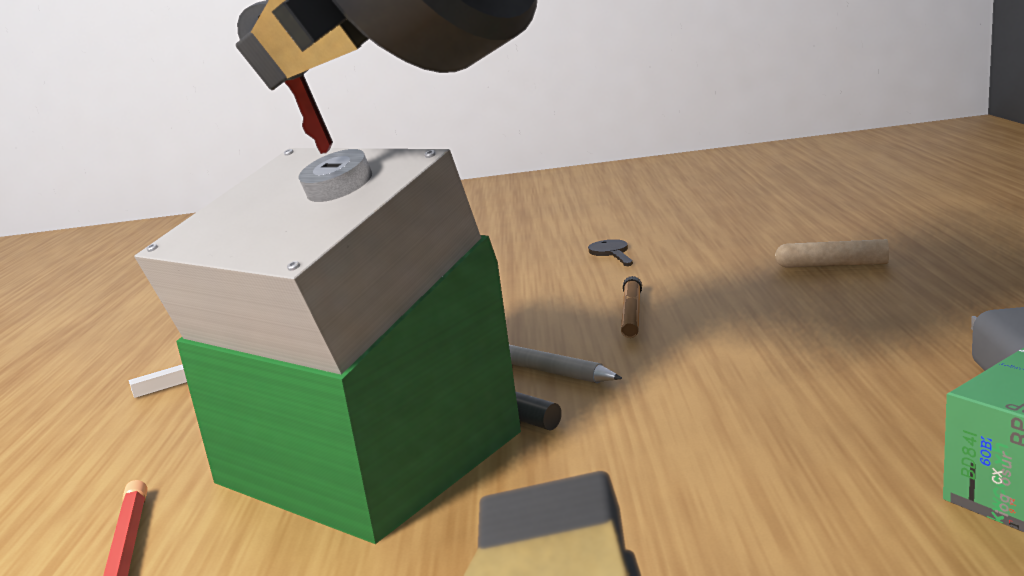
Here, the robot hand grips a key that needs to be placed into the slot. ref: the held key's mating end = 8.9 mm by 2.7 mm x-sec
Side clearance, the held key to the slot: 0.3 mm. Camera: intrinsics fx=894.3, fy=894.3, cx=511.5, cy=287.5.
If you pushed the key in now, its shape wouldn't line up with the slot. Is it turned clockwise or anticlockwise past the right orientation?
It's turned anticlockwise past it.
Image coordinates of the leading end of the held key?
[325, 151]
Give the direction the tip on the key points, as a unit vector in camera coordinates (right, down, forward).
[0.29, 0.81, 0.51]
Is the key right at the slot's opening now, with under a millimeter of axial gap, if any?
No
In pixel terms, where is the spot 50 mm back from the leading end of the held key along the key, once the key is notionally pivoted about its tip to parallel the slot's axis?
[269, 23]
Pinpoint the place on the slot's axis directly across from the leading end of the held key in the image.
[325, 151]
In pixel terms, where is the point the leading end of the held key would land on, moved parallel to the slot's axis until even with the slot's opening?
[331, 165]
